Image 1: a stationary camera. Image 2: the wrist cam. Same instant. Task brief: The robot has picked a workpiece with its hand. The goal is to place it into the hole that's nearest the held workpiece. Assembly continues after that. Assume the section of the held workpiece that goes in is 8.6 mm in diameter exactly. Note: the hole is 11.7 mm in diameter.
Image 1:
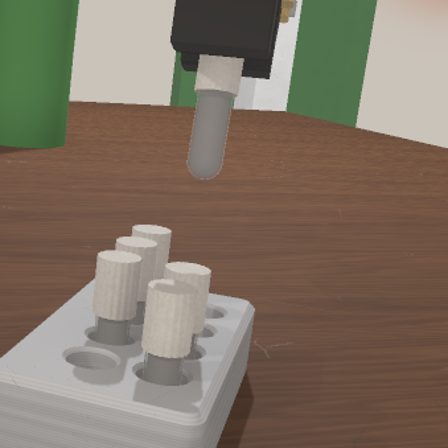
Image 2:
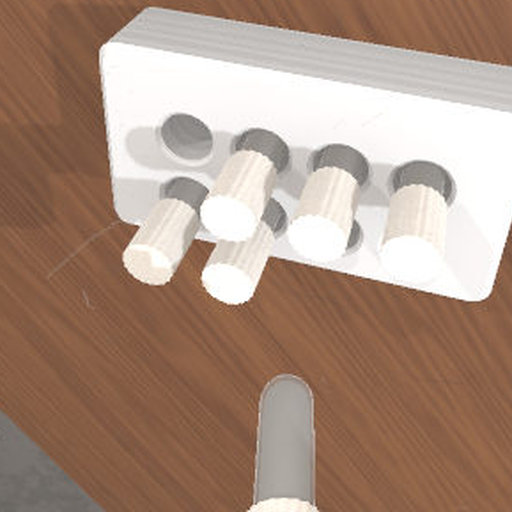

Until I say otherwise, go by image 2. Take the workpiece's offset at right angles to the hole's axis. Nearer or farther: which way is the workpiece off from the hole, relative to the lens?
Nearer
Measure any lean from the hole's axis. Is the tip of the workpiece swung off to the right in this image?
No.
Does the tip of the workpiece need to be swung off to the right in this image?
Yes.
